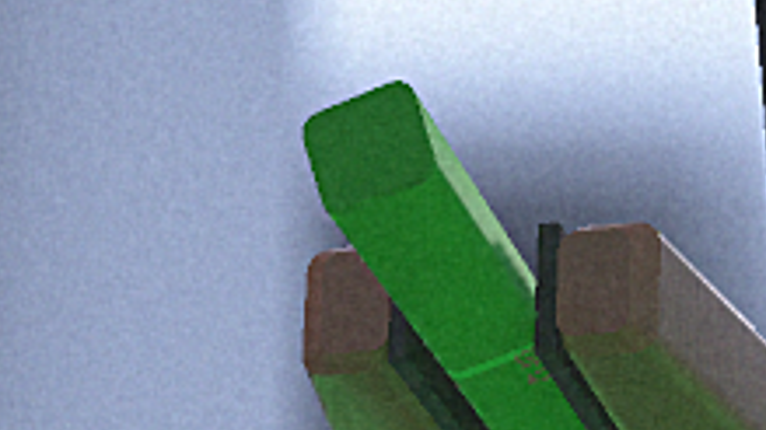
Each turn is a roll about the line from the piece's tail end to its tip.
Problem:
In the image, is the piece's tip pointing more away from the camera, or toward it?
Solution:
toward

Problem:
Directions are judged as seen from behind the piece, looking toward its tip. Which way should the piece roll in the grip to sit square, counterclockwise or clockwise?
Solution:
counterclockwise
